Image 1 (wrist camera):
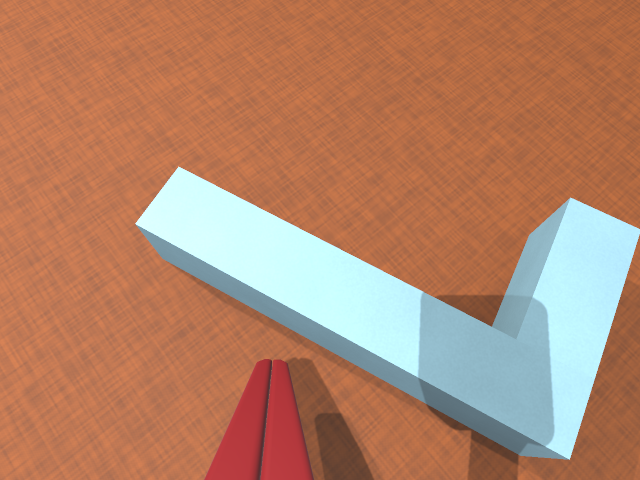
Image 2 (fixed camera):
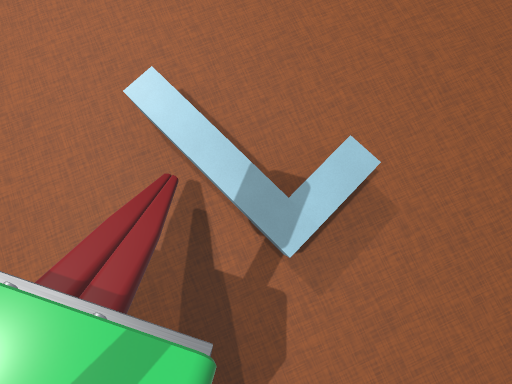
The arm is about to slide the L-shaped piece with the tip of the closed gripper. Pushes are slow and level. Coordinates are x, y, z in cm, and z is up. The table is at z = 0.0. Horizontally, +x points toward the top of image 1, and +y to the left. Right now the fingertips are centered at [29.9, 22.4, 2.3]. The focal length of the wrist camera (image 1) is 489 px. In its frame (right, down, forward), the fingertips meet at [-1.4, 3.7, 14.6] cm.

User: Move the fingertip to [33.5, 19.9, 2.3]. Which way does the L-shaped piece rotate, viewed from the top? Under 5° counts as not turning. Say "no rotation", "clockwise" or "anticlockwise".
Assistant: clockwise

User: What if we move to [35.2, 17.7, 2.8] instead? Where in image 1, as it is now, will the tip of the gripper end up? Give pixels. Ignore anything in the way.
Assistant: [418, 201]

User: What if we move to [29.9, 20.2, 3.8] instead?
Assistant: [350, 356]
